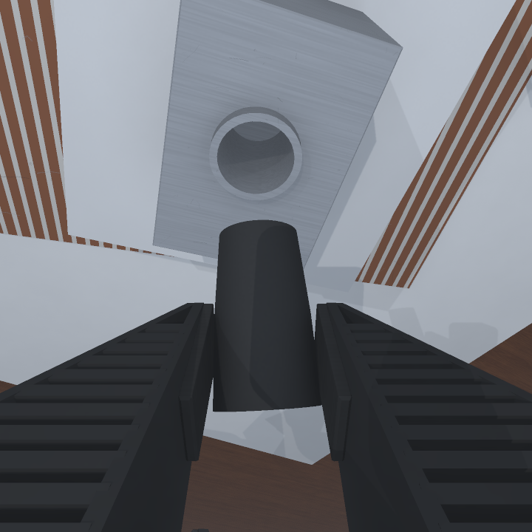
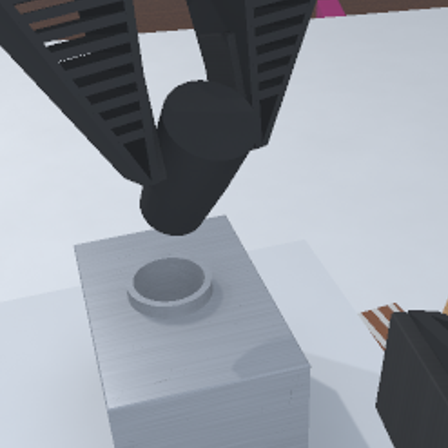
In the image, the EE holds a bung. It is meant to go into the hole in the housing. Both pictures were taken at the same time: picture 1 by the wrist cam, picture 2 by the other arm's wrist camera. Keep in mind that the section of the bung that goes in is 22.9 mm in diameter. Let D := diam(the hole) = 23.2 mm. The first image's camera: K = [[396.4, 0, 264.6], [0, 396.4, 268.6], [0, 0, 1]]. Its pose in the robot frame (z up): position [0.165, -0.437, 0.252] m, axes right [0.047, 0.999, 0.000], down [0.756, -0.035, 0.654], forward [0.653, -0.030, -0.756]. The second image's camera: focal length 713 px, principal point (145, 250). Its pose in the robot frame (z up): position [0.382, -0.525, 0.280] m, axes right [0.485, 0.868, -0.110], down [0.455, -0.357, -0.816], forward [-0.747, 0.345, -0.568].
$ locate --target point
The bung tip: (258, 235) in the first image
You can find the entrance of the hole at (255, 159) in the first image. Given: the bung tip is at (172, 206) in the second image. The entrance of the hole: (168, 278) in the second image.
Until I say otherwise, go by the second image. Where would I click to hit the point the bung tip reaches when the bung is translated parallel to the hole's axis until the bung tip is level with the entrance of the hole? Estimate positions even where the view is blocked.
(180, 287)

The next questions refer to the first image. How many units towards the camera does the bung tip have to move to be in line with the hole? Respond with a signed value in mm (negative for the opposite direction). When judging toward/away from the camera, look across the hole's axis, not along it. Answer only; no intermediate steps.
+6.2

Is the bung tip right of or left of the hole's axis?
Right

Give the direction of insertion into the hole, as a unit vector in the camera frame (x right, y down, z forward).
[0.00, -0.65, 0.76]

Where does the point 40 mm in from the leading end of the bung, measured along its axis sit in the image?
(267, 402)

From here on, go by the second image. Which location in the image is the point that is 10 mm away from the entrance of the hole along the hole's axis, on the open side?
(165, 253)

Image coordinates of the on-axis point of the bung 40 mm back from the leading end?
(209, 122)

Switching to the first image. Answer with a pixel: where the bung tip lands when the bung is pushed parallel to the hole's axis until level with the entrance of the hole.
(259, 178)

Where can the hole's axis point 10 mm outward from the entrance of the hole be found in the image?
(255, 175)

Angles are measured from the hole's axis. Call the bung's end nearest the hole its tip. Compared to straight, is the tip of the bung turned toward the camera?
Yes

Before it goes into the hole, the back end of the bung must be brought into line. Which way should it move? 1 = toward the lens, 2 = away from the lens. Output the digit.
1

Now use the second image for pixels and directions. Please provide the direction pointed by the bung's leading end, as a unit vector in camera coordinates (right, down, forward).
[-0.19, 0.46, 0.87]

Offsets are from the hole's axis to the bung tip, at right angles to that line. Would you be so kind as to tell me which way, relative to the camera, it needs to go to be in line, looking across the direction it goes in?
Away from the camera
